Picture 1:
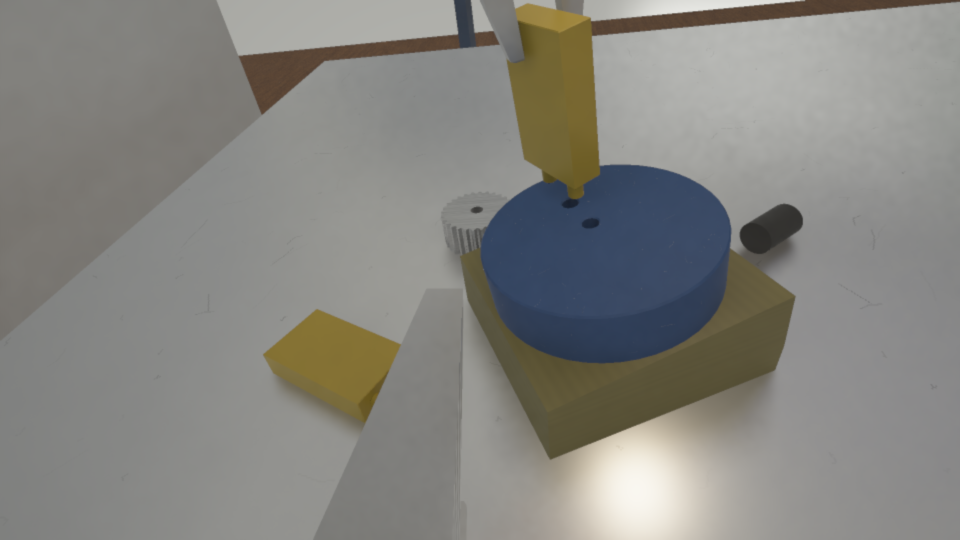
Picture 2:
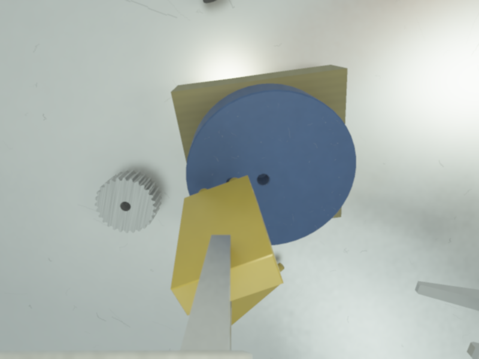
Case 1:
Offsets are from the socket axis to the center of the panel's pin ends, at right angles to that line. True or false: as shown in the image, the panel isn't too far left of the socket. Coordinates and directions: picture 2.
False
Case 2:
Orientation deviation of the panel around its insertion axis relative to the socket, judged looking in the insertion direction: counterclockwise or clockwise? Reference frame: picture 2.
counterclockwise
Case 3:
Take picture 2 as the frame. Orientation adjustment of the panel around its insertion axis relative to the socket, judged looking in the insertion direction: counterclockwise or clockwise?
clockwise
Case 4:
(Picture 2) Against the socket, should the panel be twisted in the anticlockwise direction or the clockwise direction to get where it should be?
clockwise
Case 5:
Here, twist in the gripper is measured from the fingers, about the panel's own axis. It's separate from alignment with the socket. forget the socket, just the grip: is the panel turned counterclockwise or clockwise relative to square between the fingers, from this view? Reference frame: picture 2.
counterclockwise
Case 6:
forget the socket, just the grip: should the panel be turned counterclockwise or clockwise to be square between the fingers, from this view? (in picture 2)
clockwise
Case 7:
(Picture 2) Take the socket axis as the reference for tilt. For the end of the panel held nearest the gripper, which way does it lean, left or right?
right
